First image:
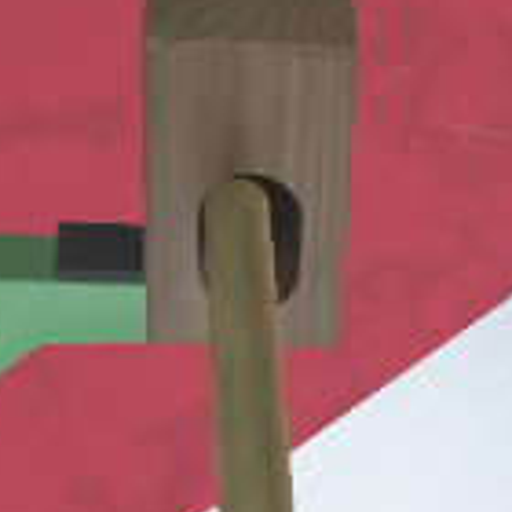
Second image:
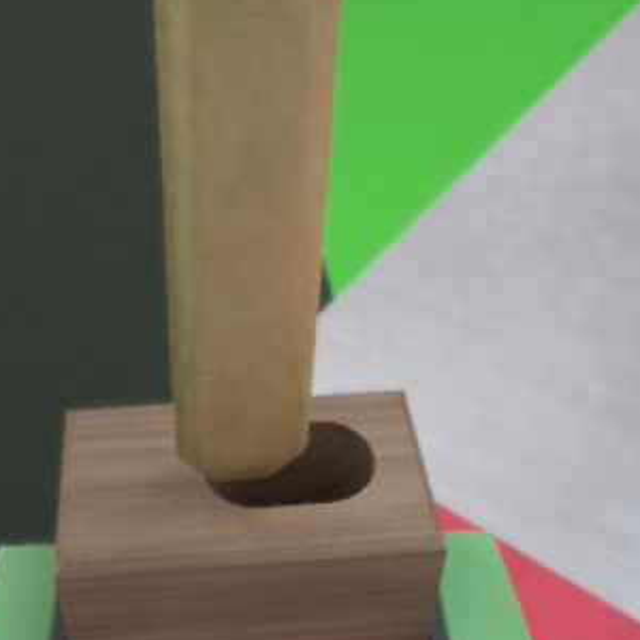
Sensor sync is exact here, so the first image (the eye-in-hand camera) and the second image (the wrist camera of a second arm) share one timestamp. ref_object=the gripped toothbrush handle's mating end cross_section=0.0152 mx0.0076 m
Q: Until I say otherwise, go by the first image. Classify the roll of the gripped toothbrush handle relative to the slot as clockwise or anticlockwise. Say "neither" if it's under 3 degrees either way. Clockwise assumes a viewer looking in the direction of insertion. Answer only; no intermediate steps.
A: Anticlockwise
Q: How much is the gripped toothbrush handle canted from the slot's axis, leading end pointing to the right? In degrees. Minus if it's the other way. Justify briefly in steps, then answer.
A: Leading end at (237, 214)
50 mm back along its center line: (253, 484)
If it were straight, that would be at (238, 473)
The difference has a component of 15.2 px to the right
At about 9.9 px/mm, that's 15.2 / 9.9 = 1.5 mm
Its tail end leans asin(1.5 / 50) = 2° that way, so its leading end points to the left
Answer: -2
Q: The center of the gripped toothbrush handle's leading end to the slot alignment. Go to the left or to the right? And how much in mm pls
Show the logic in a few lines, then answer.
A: Leading end at (237, 214), slot at (250, 245)
Gap along the axis ≈ 2.1 mm
Pushed straight in, it lands at (237, 205)
Its miss has a component of 12.2 px to the left
Scale that way ≈ 8.0 px/mm
Offset = 12.2 / 8.0 = 1.5 mm
Answer: 1.5 mm right
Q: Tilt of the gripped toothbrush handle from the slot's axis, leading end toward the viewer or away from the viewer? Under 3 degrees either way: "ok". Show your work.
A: If it were straight, the gripped toothbrush handle would be seen about 31° from end-on
It's seen about 33° from end-on
Its tail end leans 33 - 31 = 2° away from the viewer, so its leading end points toward the viewer
Answer: ok
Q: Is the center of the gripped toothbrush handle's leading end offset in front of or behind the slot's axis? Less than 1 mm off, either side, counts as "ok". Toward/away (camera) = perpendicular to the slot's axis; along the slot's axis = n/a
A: In front
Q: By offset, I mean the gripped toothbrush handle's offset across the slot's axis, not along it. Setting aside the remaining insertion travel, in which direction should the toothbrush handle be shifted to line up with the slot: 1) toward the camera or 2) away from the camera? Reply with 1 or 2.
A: 2
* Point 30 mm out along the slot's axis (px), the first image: (252, 388)
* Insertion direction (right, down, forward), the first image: [-0.07, -0.64, 0.77]
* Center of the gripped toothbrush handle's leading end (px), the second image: (241, 464)
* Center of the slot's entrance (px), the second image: (289, 462)
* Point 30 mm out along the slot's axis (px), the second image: (294, 261)
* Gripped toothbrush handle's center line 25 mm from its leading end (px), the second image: (244, 293)
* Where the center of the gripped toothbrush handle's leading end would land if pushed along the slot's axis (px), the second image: (241, 476)
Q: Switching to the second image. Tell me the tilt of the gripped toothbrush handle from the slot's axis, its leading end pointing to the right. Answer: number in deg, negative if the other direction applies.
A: -2
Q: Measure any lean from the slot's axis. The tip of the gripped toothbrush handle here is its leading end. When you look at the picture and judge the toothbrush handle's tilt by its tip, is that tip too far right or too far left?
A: The tip is too far left.
